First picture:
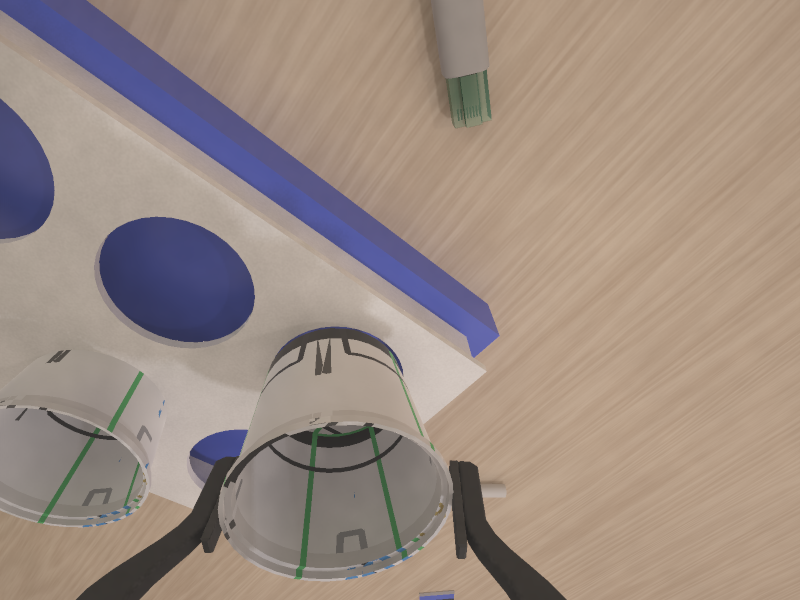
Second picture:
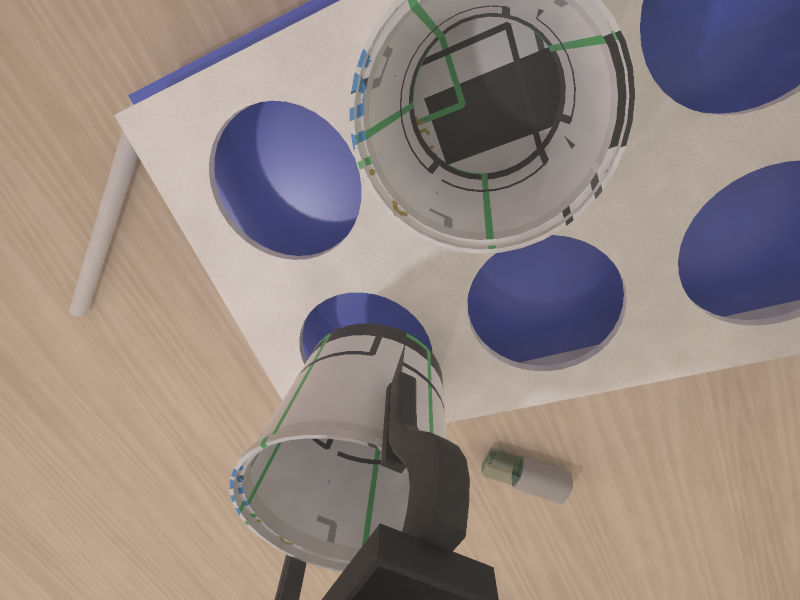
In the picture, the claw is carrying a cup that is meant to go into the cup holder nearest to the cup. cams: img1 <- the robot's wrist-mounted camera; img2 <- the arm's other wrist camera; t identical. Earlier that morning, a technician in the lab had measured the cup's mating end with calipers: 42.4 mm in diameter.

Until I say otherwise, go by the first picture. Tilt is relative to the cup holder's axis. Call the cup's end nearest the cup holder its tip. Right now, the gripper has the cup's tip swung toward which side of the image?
Left
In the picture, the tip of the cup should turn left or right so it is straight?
right
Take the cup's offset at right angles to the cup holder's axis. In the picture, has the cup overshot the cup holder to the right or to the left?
It has overshot to the left.
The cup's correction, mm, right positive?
0.8 mm
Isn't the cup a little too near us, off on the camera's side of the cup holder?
Yes
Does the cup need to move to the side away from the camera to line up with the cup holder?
Yes
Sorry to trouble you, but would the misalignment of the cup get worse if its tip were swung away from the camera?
Yes
